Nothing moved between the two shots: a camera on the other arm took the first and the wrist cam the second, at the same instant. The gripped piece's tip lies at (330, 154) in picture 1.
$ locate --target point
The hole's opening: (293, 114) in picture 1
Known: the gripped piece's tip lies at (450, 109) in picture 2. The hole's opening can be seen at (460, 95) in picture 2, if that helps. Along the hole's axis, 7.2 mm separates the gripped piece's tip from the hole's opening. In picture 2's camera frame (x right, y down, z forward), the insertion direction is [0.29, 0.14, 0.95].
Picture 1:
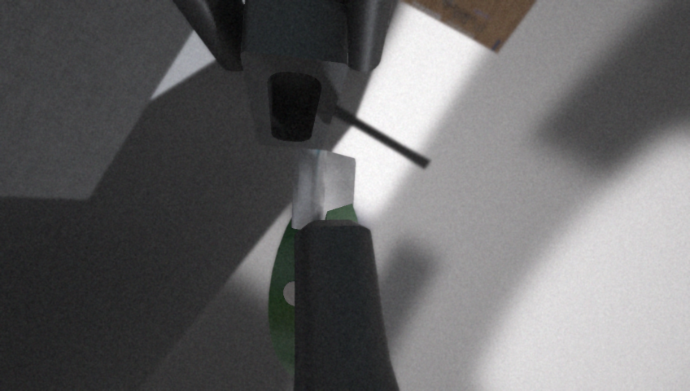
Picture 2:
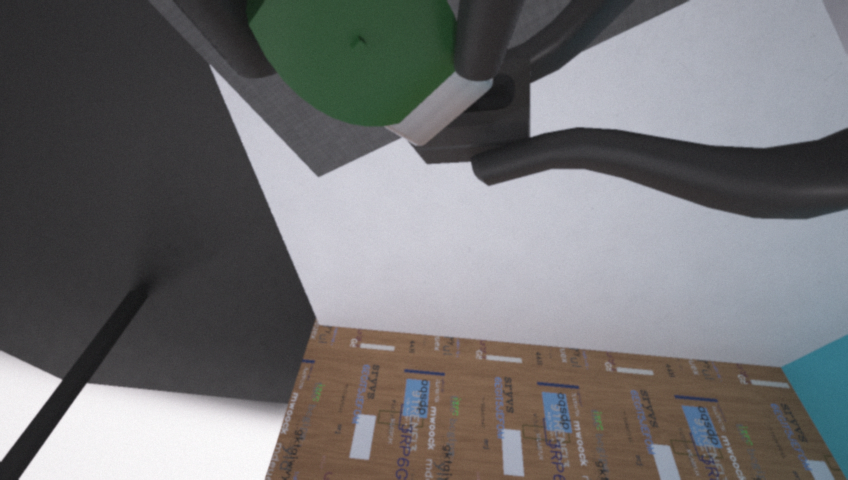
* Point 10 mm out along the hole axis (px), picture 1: (291, 166)
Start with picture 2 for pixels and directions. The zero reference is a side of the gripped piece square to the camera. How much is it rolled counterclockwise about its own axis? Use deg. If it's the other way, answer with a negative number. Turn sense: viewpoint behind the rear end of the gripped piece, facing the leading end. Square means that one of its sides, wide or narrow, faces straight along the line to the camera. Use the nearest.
-16
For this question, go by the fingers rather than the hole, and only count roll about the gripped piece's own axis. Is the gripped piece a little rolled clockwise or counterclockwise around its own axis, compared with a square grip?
Counterclockwise
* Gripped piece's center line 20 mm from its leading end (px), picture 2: (384, 53)
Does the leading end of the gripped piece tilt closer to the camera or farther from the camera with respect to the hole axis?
Closer
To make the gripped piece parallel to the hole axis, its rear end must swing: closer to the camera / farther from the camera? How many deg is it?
8° closer
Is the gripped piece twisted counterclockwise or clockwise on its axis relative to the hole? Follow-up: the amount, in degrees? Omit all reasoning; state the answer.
29° counterclockwise
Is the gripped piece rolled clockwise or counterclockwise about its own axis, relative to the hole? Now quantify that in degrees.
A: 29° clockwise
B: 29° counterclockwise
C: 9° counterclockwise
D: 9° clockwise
B
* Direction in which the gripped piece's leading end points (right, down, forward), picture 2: [0.59, 0.15, 0.80]
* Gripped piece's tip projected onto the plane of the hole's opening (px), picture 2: (457, 125)
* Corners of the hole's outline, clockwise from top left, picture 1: (265, 69), (324, 75), (310, 142), (271, 140)
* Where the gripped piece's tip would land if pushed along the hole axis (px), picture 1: (329, 118)
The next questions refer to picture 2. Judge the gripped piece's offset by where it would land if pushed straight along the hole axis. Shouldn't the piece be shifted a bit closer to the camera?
No
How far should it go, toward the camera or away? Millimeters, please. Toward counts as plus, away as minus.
-6 mm
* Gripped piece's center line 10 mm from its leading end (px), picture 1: (327, 208)
